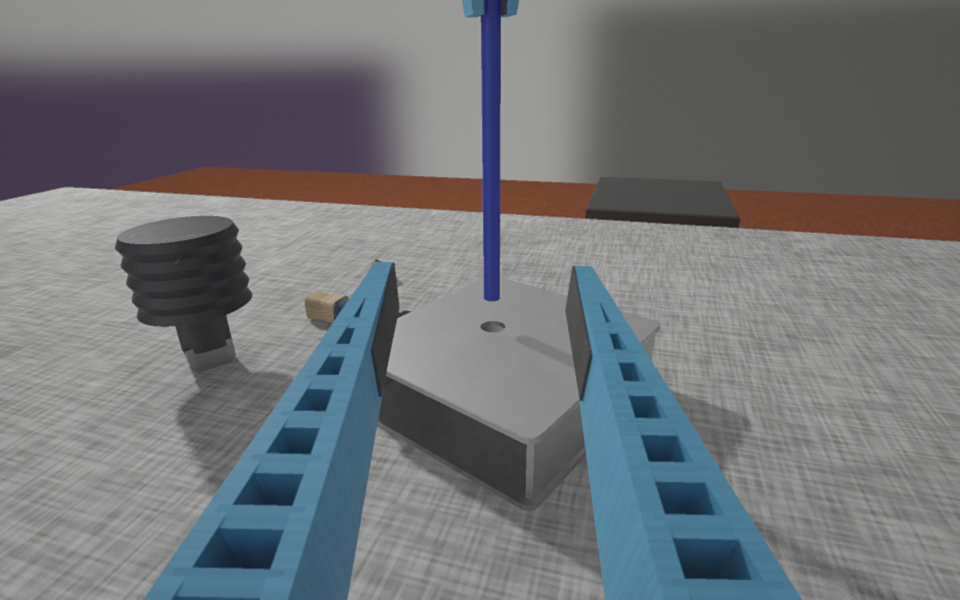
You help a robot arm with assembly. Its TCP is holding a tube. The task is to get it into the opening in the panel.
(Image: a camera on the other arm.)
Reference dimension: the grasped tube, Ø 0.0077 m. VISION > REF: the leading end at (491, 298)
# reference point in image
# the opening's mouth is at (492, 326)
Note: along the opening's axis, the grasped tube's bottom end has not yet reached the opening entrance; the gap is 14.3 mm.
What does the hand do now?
It's lined up and straight, so push it straight in.
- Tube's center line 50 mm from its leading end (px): (491, 192)
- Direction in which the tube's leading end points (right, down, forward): [0.01, 0.91, 0.41]
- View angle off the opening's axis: 63°
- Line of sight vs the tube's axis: 66°
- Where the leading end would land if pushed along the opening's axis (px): (492, 325)
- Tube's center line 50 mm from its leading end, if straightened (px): (491, 192)
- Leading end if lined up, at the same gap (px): (492, 299)
